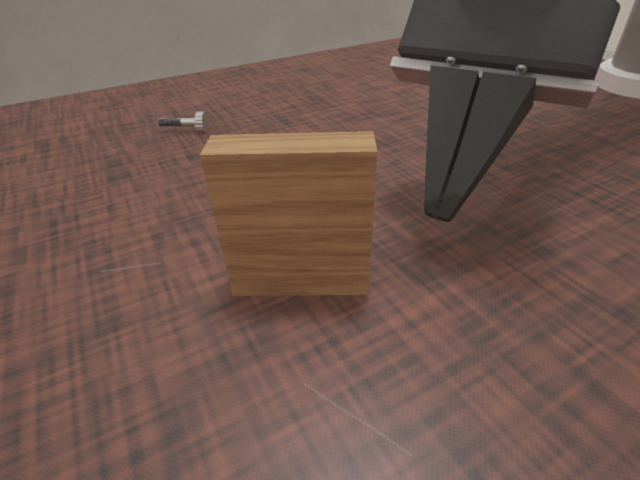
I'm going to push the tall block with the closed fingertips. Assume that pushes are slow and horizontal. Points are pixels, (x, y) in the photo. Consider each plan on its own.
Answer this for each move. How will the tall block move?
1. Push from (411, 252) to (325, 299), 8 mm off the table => It slides, and turns clockwise by about 25° (seen from above).
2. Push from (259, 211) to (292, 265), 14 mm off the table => It slides, and turns counterclockwise by about 15° (seen from above).
